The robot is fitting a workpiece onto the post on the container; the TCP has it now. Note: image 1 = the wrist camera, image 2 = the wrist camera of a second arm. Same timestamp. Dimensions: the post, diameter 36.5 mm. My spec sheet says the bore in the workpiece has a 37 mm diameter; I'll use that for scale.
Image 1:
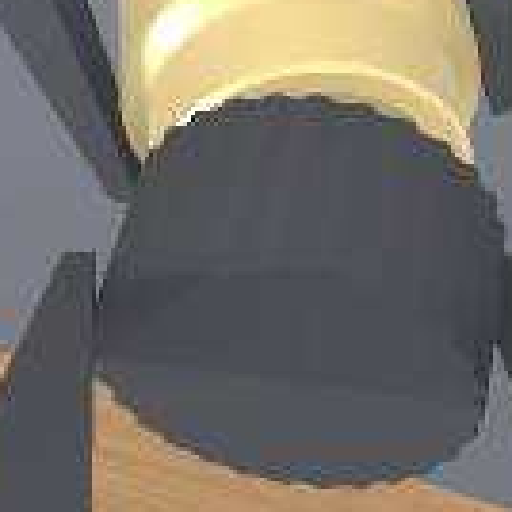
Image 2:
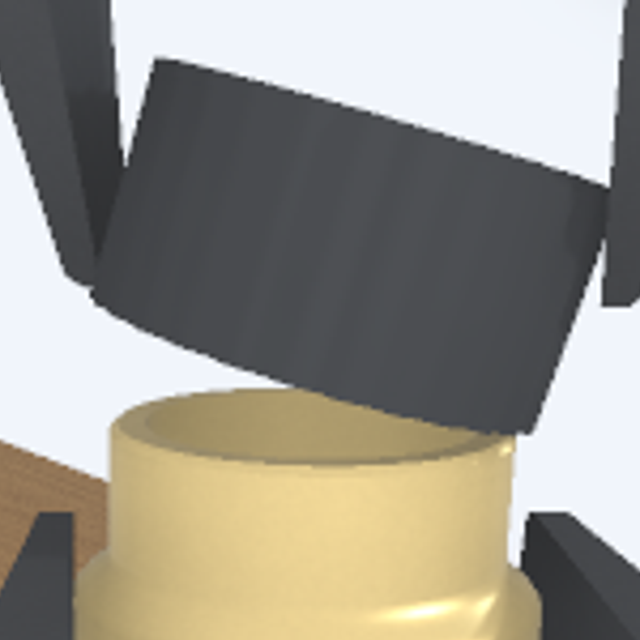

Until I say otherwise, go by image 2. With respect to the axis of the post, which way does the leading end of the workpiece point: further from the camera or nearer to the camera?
Nearer
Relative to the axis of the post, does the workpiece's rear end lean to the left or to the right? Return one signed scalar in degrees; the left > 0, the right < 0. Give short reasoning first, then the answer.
Leading end at (310, 359)
20 mm back along its center line: (382, 135)
If it were straight, that would be at (319, 126)
The difference has a component of 63.7 px to the right
At about 11.8 px/mm, that's 63.7 / 11.8 = 5.4 mm
Its rear end leans asin(5.4 / 20) = 16° that way, so its leading end points to the left
So: -16
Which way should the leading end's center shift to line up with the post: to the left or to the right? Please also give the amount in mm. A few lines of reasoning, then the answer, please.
Leading end at (310, 359), post at (309, 422)
Gap along the axis ≈ 5.8 mm
Pushed straight on, it lands at (307, 422)
Its miss has a component of 1.6 px to the left
Scale that way ≈ 11.12 px/mm
Offset = 1.6 / 11.12 = 0.1 mm
So: Right, 0.1 mm
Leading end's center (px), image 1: (317, 229)
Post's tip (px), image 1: (311, 193)
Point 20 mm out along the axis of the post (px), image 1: (328, 328)
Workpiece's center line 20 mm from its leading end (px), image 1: (282, 376)
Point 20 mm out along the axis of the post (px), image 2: (318, 195)
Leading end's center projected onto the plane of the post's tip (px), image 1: (312, 192)
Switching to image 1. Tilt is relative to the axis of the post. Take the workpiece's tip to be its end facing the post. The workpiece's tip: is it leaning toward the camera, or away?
toward
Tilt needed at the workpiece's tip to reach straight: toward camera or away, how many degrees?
Away, 2°
